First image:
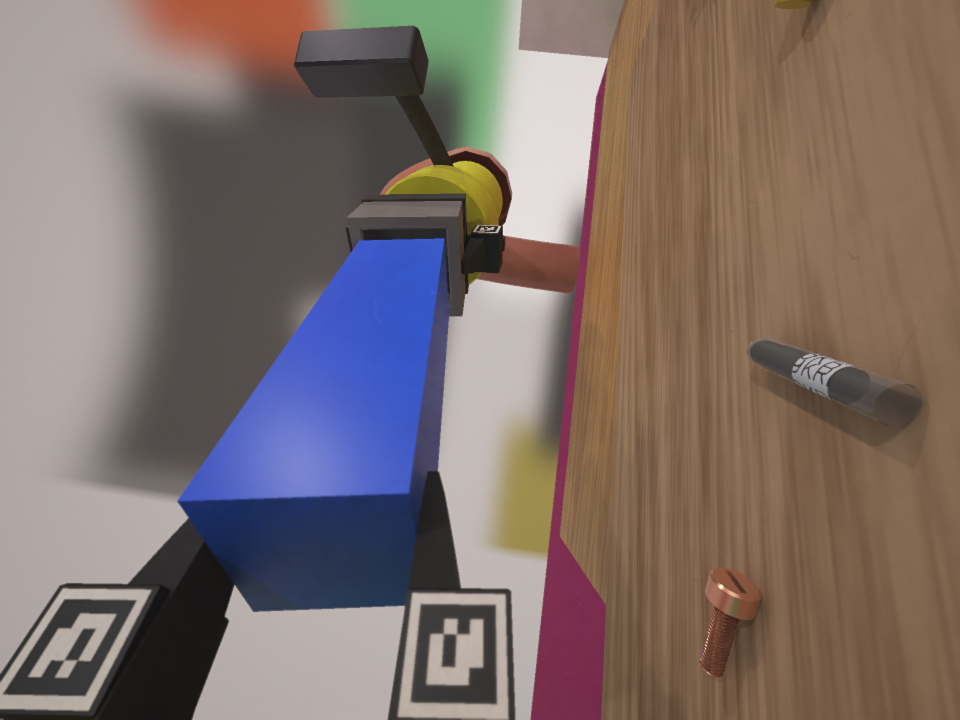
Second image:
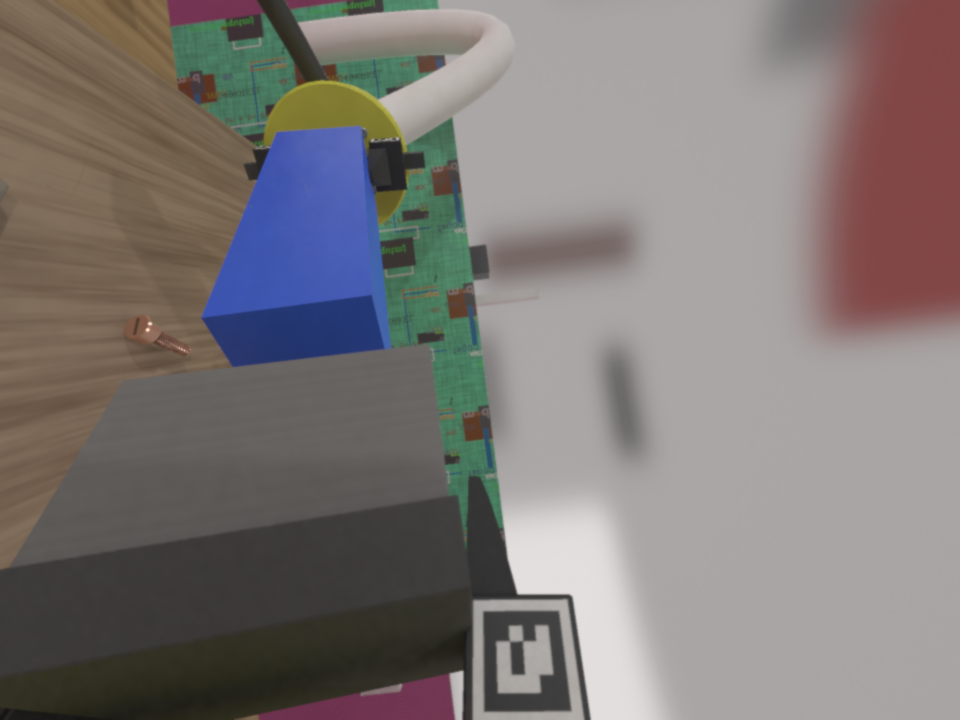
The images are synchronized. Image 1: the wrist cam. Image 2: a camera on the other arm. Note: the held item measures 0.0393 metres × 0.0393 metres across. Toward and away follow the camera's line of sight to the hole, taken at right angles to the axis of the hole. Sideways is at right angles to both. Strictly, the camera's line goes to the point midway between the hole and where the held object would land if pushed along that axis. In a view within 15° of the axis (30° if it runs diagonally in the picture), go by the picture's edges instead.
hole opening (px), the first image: (408, 270)
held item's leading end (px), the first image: (406, 279)
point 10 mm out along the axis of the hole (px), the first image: (405, 277)
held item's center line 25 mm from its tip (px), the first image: (400, 301)
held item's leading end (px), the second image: (313, 362)
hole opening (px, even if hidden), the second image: (324, 443)
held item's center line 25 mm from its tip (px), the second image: (318, 307)
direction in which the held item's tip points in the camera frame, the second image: [0.22, 0.69, -0.68]
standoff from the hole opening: 23.9 mm
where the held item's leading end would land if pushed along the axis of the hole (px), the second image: (301, 434)
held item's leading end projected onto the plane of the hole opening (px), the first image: (414, 261)
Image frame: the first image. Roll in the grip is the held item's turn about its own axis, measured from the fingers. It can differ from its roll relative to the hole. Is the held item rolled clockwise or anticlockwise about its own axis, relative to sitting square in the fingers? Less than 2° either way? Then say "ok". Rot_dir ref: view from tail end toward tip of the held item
ok
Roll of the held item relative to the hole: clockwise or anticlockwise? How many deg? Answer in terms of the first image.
0°
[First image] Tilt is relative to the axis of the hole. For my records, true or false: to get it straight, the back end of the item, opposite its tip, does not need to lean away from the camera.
False
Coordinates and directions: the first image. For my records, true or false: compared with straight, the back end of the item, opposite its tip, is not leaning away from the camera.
True
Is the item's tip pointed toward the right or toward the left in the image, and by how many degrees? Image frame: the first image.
Toward the left, 3°
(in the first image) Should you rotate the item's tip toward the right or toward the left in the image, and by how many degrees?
Toward the right, 3°
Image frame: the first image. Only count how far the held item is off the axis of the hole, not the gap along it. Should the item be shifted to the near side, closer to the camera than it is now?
No
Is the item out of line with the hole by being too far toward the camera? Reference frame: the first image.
Yes
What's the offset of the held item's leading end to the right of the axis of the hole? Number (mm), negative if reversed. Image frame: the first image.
1.1
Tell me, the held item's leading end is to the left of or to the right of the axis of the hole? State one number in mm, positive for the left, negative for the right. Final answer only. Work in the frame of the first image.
-1.1
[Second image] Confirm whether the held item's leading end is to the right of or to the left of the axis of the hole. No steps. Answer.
left
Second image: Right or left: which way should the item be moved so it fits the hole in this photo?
right
